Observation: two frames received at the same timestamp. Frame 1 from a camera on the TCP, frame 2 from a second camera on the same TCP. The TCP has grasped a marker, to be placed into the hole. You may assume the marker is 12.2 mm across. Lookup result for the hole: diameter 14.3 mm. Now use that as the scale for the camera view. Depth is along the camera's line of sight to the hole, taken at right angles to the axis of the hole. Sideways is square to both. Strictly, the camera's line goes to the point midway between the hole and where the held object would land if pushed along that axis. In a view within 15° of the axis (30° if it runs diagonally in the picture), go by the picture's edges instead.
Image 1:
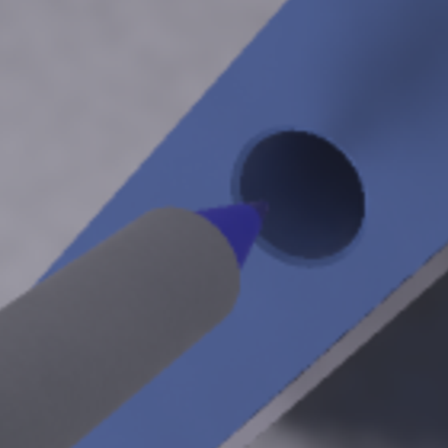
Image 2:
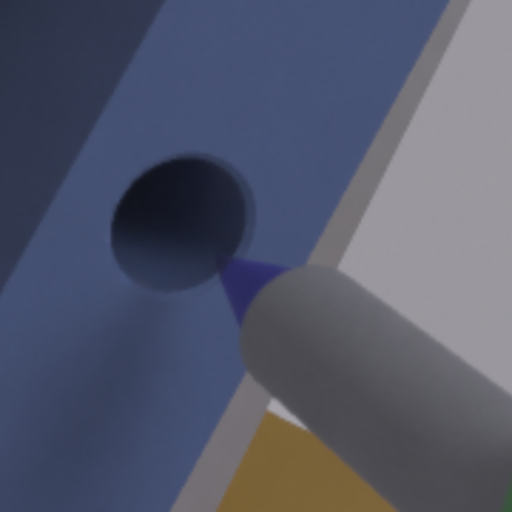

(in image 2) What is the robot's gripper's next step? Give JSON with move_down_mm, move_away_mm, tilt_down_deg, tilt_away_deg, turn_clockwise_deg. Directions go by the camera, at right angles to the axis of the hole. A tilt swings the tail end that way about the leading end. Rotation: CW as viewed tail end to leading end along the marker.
{"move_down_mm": -0.4, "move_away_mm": -1.2, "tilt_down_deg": -1, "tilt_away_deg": 2, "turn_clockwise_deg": 0}
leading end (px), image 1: [263, 206]
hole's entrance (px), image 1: [298, 197]
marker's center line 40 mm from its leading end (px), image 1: [64, 355]
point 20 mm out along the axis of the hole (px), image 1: [209, 256]
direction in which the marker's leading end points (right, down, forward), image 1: [0.58, -0.26, 0.78]
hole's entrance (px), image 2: [183, 227]
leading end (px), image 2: [220, 260]
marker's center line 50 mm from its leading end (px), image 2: [484, 477]
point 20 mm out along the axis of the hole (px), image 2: [273, 295]
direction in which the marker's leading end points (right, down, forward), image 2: [-0.60, -0.28, 0.75]
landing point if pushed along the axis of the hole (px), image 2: [189, 236]
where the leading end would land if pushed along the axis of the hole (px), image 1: [294, 186]
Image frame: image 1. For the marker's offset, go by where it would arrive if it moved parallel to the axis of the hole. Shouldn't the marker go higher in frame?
No
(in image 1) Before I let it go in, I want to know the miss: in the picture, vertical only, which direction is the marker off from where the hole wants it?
Up
